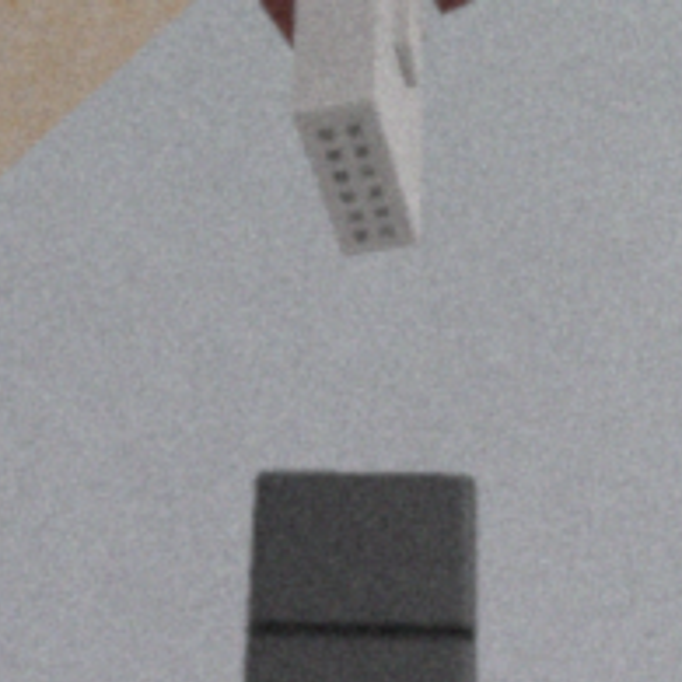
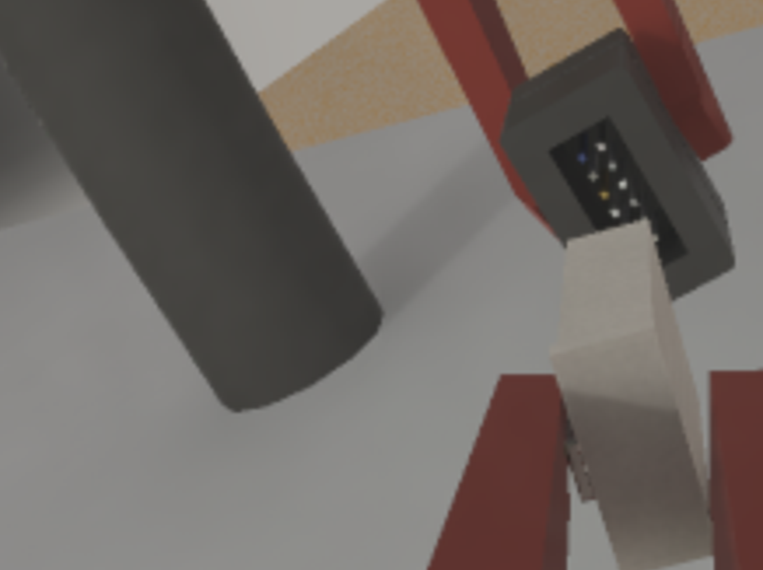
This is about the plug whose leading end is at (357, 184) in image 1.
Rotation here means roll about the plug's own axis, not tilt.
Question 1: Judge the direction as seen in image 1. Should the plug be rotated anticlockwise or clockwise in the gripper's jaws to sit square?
Anticlockwise
